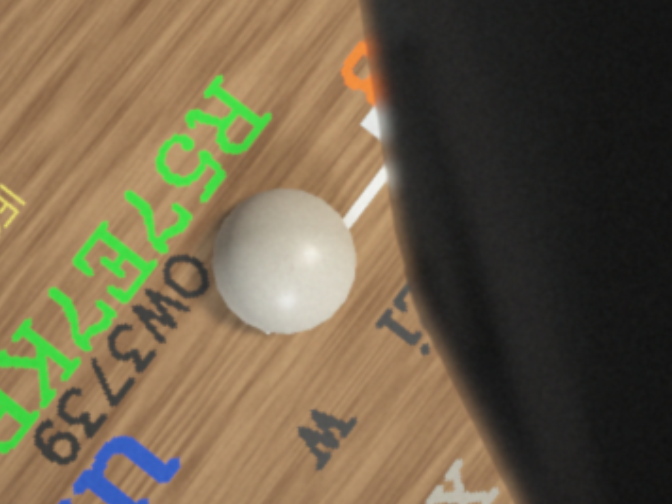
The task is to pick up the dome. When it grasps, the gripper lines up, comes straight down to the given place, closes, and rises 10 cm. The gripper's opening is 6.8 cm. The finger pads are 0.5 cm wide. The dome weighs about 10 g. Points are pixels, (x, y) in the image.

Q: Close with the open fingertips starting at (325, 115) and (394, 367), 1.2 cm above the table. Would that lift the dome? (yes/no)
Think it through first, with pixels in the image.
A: Way in: clear.
Between the pads: nothing. They close 0.2 cm to the side of it.
Answer: no
